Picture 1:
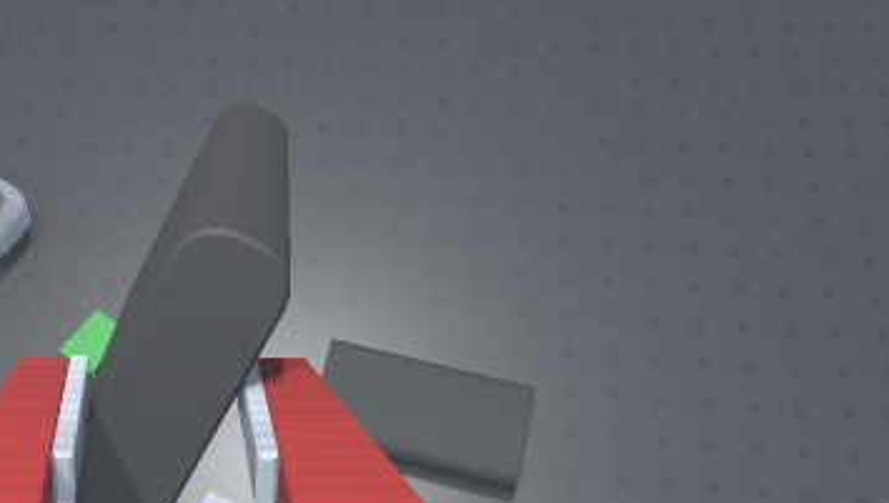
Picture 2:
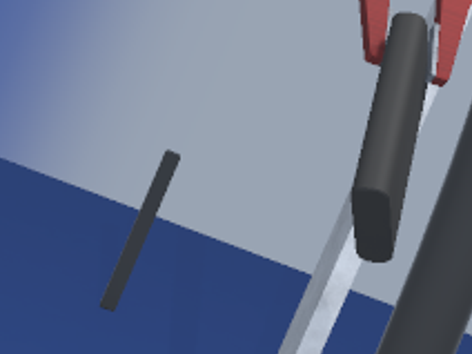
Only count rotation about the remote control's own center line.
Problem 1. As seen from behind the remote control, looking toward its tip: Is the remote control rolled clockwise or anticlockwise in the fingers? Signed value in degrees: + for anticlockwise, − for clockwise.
-25.6
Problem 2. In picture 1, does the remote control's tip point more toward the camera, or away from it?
Away
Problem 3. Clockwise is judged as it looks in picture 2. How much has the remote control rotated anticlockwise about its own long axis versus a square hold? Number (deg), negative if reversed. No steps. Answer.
25.6
